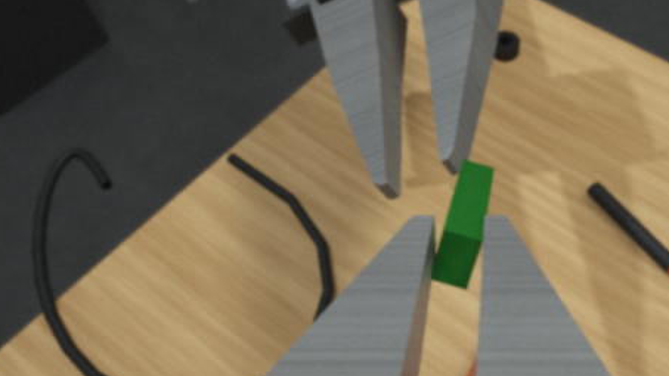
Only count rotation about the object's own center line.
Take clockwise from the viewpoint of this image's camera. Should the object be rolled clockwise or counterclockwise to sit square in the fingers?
counterclockwise
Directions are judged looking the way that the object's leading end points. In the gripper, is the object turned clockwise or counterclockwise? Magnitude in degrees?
clockwise, 16.8°
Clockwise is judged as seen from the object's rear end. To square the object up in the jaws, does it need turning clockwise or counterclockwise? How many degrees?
counterclockwise, 16.8°
